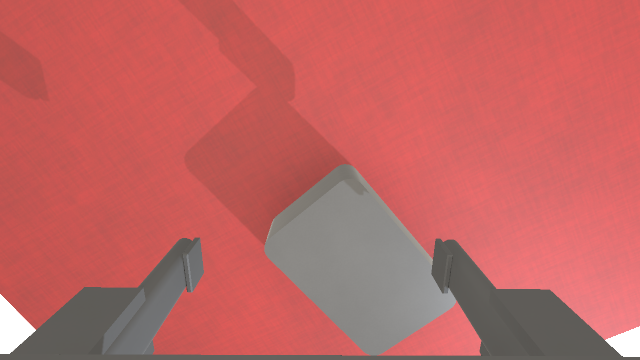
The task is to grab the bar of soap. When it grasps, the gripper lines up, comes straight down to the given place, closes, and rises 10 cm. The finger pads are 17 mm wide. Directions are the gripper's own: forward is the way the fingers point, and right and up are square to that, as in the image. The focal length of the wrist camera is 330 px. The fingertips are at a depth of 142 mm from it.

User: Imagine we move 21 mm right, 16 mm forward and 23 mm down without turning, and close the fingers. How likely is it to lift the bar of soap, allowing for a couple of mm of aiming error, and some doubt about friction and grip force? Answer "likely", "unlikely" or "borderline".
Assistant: unlikely

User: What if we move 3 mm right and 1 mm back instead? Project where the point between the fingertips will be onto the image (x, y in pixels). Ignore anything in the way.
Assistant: [324, 256]

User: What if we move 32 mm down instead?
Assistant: [317, 318]

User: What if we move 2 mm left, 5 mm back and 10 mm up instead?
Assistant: [312, 239]
